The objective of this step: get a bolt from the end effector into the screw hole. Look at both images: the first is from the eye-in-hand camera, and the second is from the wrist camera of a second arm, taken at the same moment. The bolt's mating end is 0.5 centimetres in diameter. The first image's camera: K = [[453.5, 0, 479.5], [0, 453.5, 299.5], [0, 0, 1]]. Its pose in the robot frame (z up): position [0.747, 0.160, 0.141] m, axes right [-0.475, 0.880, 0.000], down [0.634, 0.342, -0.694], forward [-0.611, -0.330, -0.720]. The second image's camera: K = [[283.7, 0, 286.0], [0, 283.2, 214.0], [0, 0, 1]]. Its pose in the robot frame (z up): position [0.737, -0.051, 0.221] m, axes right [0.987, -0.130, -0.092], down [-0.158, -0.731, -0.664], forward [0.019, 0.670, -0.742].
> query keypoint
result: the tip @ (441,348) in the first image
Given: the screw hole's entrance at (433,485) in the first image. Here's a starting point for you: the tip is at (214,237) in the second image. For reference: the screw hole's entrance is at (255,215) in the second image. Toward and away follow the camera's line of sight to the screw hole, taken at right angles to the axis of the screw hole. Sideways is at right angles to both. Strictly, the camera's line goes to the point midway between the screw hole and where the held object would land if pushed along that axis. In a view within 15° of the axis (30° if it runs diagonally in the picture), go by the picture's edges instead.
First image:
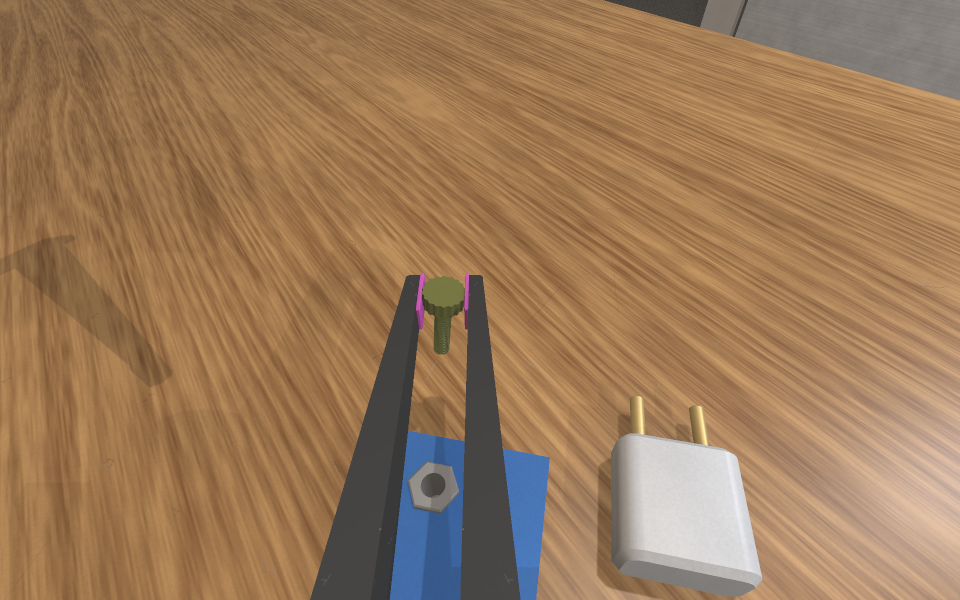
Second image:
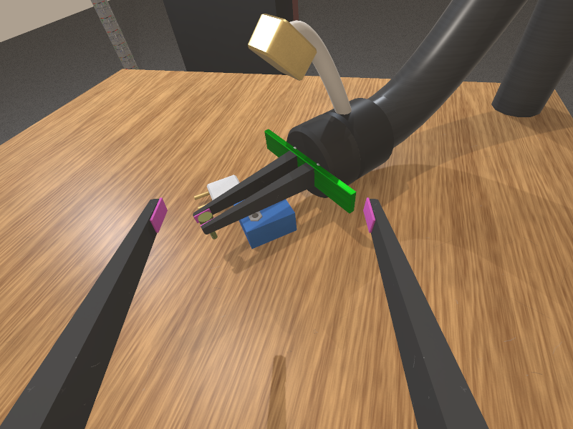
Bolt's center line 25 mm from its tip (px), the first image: (444,292)
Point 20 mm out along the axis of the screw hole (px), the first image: (426,448)
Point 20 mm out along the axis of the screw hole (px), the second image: (251,200)
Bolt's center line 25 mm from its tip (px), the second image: (205,217)
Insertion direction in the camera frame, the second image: [0.09, 0.66, 0.74]
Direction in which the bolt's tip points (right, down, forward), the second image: [0.14, 0.71, 0.69]
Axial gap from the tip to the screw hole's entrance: 1.9 mm
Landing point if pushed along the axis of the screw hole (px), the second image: (215,238)
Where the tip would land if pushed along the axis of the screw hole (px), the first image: (441,352)
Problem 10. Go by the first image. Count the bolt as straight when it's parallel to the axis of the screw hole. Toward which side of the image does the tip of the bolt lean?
Left
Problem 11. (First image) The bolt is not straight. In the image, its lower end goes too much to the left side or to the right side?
left
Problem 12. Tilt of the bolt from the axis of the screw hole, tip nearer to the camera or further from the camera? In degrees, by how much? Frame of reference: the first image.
Further, 1 deg
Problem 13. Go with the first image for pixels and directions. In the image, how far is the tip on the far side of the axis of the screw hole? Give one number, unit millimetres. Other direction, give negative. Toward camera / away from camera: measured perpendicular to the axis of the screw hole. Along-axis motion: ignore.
40.8
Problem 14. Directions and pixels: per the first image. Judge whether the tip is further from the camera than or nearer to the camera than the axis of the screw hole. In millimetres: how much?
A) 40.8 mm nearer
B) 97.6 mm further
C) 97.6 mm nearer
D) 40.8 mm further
D
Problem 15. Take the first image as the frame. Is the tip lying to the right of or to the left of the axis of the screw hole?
Right
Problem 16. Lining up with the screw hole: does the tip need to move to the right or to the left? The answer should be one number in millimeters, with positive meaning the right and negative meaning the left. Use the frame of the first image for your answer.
-7.1
